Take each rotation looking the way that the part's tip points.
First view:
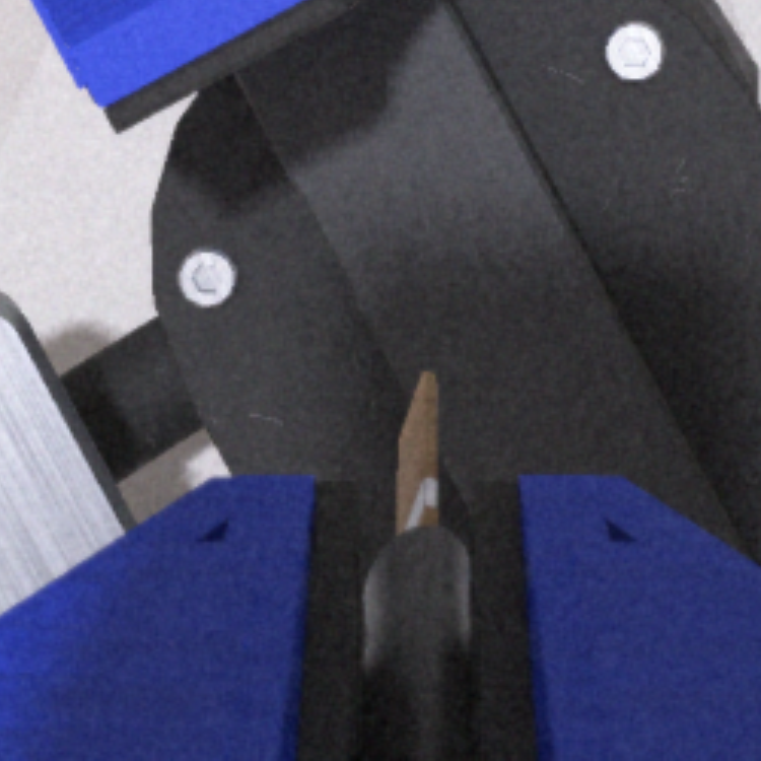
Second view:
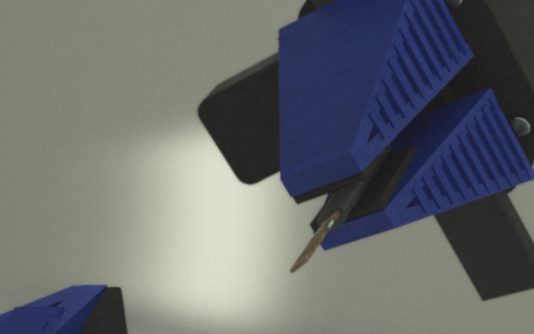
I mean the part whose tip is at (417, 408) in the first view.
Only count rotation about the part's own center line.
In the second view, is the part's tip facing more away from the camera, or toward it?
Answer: Toward

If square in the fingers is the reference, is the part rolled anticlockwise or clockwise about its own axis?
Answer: Clockwise

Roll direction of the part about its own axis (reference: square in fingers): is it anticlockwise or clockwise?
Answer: Clockwise
